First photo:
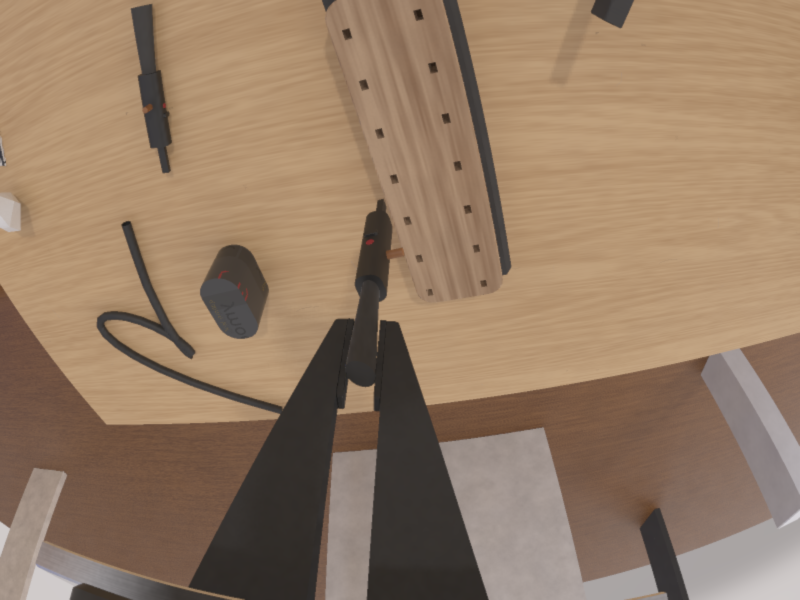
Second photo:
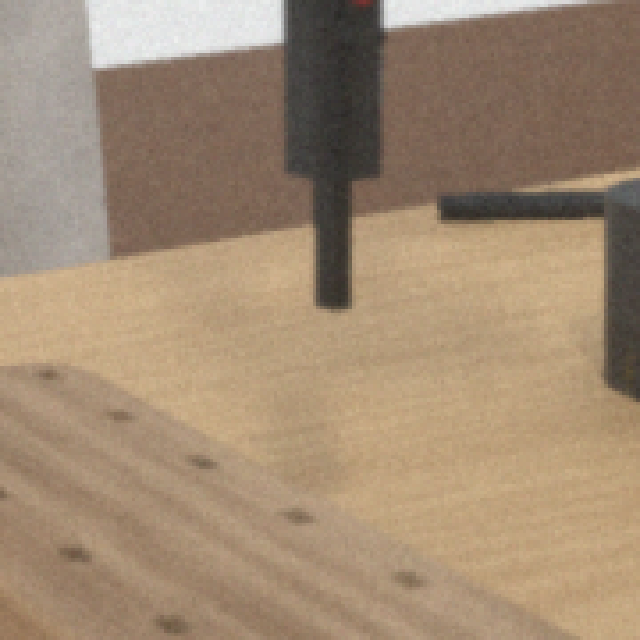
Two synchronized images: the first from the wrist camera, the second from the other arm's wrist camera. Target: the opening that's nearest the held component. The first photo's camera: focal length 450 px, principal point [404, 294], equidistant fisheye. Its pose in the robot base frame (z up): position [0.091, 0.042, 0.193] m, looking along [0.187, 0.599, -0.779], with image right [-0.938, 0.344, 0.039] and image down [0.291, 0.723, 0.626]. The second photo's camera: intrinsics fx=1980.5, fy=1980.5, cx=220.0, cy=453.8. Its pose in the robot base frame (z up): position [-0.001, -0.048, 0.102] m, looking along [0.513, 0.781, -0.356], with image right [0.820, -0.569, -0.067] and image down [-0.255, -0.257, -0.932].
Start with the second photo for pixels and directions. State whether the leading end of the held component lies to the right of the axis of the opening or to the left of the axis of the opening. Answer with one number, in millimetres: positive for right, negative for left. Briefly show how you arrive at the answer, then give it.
Leading end at [333, 307], opening at [297, 516]
Gap along the axis ≈ 23.9 mm
Pushed straight in, it lands at [322, 519]
Its miss has a component of 25.3 px right
Scale that way ≈ 9.09 px/mm
Offset = 25.3 / 9.09 = 2.8 mm
=> 2.8
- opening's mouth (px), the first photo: [394, 179]
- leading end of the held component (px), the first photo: [382, 203]
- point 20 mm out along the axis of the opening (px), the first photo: [389, 201]
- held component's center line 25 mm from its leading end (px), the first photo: [377, 241]
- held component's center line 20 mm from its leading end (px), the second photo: [333, 118]
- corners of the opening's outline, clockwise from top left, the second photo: [275, 512], [298, 509], [318, 520], [296, 524]
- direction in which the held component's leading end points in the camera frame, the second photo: [0.02, 0.96, 0.29]
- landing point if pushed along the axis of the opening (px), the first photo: [388, 176]
